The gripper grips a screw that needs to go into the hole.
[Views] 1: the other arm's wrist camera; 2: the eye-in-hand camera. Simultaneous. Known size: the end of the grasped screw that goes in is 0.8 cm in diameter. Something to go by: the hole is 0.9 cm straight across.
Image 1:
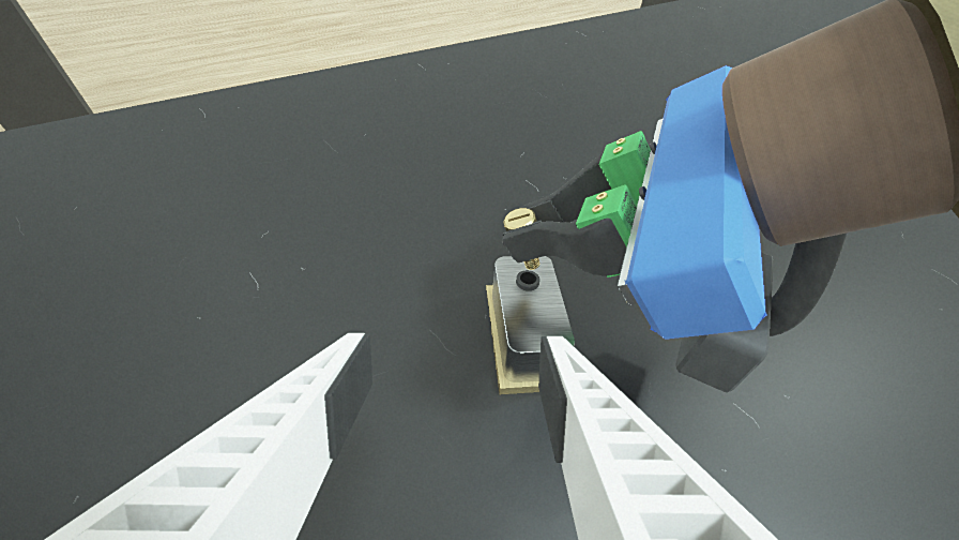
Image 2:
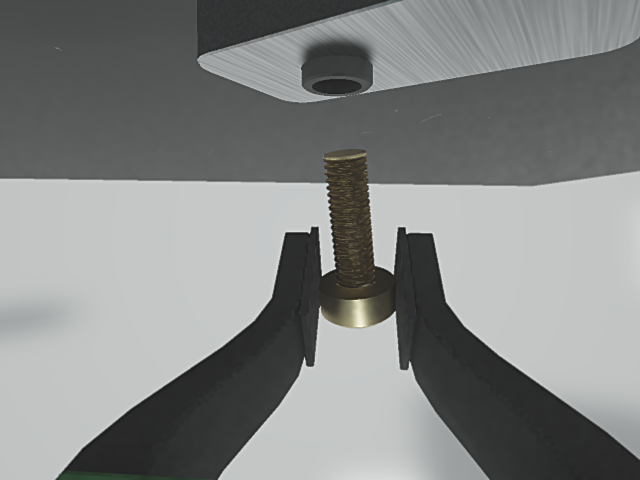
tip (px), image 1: (532,265)
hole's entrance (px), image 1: (528,278)
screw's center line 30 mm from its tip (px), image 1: (519,220)
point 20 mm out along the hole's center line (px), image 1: (532,250)
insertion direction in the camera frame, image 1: [-0.05, 0.70, 0.71]
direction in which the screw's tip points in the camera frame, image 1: [0.28, 0.70, 0.66]
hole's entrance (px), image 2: (336,86)
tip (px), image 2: (344,152)
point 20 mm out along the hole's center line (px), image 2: (336,199)
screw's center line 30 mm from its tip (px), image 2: (357,302)
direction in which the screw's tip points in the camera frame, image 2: [-0.11, -0.93, -0.34]
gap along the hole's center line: 0.012 m
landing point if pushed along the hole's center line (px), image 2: (345,84)
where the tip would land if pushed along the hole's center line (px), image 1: (529,280)

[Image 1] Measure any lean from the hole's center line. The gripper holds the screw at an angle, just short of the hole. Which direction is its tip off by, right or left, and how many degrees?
Right, 19 degrees

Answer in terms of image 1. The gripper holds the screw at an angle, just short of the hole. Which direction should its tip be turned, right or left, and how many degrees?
Left, 19 degrees

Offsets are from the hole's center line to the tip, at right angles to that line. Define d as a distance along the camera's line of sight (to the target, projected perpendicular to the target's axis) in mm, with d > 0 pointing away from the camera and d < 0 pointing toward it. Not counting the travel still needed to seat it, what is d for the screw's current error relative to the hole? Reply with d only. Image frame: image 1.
-2

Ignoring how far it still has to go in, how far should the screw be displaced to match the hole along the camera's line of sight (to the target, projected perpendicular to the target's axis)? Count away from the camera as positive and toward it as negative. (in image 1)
+2 mm
